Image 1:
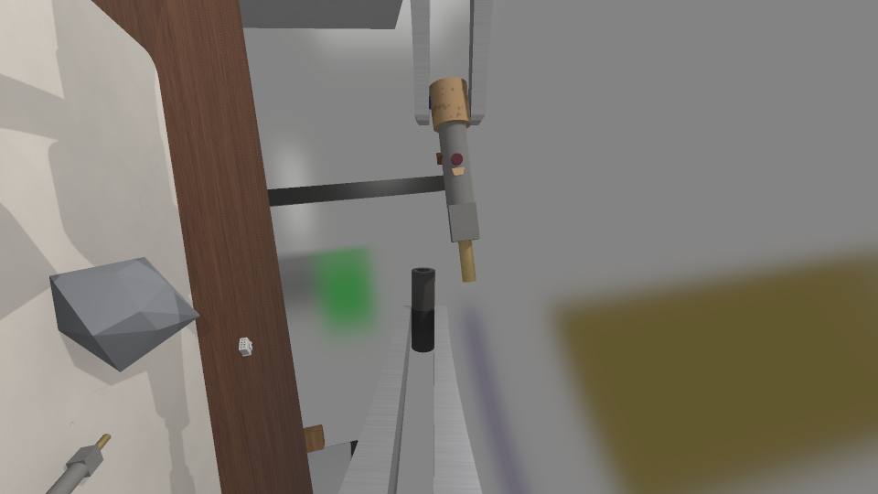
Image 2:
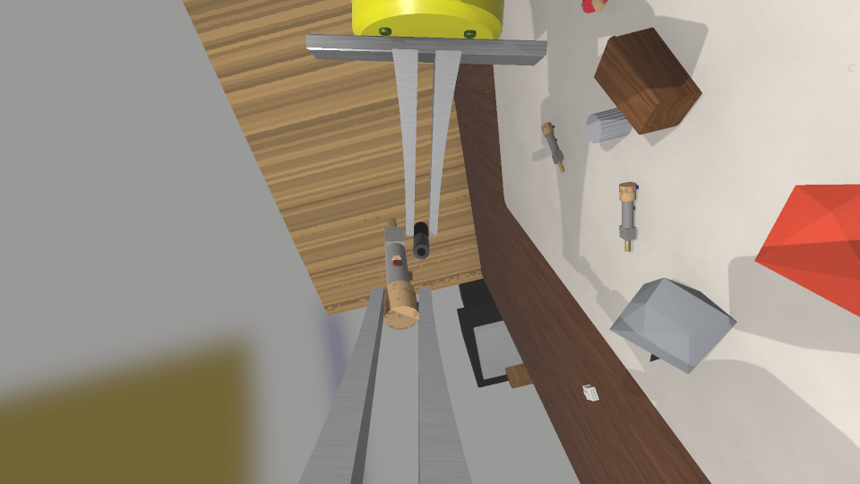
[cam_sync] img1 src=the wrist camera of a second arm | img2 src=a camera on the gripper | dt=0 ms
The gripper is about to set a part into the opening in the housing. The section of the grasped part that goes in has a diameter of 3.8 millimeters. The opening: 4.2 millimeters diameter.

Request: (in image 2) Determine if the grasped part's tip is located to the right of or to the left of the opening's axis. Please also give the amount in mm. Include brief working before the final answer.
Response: Tip at [391, 221], opening at [421, 252]
Gap along the axis ≈ 0.5 mm
Pushed straight in, it lands at [392, 220]
Its miss has a component of 31.2 px to the left
Scale that way ≈ 2.27 px/mm
Offset = 31.2 / 2.27 = 13.7 mm
Answer: 13.7 mm left
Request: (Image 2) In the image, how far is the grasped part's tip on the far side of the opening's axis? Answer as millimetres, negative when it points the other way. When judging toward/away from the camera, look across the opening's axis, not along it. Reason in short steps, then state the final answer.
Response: Image 2: tip at [391, 221], opening at [421, 252]
Image 1: tip at [469, 281], opening at [423, 270]
Let g be the gap along the axis, d the offset away from image 2's camera, and s the offset to the right in image 2
s ≈ -13.8 mm
In image 2 it looks -13.5 mm out along the axis: 0.47 g + 0.88 d + 0.08 s = -13.5
In image 1 it looks -3.0 mm out along the axis: 0.97 g + 0.23 d + 0.02 s = -3.0
Solving: g = 0.6 mm, d = -14.4 mm
Answer: -14.4
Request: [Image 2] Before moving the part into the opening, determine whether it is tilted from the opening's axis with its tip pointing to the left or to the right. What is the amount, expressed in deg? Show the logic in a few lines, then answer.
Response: Tip at [391, 221]
50 mm back along its center line: [401, 308]
If it were straight, that would be at [380, 286]
The difference has a component of 20.8 px to the right
At about 3.26 px/mm, that's 20.8 / 3.26 = 6.4 mm
Its tail end leans asin(6.4 / 50) = 7° that way, so its tip points to the left
Answer: 7 degrees left
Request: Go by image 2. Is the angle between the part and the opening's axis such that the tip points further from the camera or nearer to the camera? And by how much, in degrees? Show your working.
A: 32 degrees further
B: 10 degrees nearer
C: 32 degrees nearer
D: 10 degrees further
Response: If it were straight, the part would be seen about 23° from end-on
It's seen about 33° from end-on
Its tail end leans 33 - 23 = 10° further from the camera, so its tip points nearer to the camera
Answer: B
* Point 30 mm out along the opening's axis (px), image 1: [423, 173]
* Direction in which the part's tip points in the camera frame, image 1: [0.11, 0.99, -0.01]
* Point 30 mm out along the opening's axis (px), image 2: [422, 289]
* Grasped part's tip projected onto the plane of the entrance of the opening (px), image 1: [469, 283]
